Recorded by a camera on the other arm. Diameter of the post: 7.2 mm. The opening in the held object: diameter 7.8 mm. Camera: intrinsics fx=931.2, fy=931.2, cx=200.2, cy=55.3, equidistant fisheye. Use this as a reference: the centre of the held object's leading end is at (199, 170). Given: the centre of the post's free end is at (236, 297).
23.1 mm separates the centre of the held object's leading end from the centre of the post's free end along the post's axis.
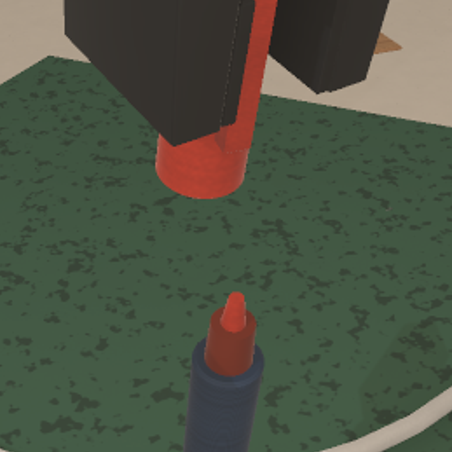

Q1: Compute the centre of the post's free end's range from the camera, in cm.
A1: 12.9 cm

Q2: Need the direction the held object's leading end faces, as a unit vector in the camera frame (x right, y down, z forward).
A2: [-0.11, 0.83, 0.54]

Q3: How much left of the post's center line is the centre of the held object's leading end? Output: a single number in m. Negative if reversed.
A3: 0.0064

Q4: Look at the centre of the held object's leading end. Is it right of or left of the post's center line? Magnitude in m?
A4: Left, 0.0064 m

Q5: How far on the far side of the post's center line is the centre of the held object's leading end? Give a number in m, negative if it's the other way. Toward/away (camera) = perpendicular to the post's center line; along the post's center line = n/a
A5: -0.0011

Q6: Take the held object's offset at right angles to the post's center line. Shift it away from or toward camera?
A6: Away
